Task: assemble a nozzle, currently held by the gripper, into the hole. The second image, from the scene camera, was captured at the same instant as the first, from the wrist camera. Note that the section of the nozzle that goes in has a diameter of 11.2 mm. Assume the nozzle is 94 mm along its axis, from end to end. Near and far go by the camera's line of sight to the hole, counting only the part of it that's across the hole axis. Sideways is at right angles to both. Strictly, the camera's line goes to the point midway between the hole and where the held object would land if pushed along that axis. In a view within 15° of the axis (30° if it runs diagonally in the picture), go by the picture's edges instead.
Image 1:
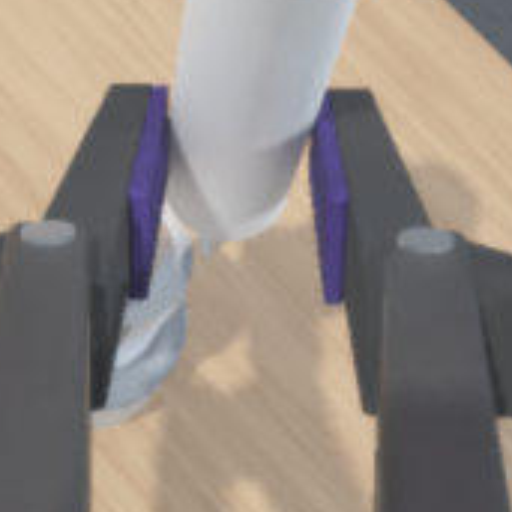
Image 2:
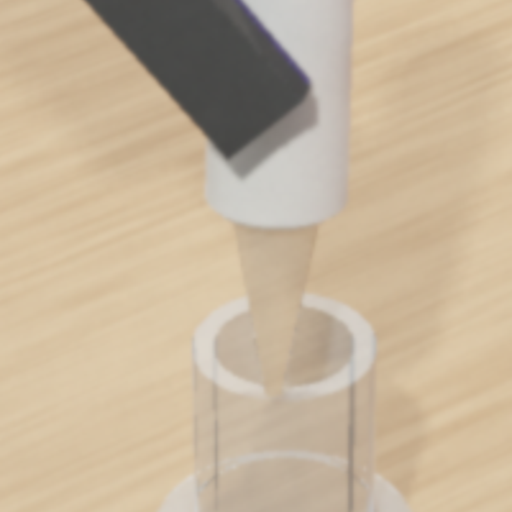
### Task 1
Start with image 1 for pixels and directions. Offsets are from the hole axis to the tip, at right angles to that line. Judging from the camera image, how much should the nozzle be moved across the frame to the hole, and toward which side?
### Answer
11.9 mm toward the left

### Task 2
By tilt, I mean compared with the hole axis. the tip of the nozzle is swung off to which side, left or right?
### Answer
right

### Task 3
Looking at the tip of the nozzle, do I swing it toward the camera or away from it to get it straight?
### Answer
Toward

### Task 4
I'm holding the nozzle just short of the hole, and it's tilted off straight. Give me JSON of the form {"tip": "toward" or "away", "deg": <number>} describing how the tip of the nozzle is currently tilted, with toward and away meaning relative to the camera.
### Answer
{"tip": "away", "deg": 4}

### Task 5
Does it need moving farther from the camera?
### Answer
No.

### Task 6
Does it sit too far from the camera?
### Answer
Yes.

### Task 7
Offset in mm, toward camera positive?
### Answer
-6.7 mm
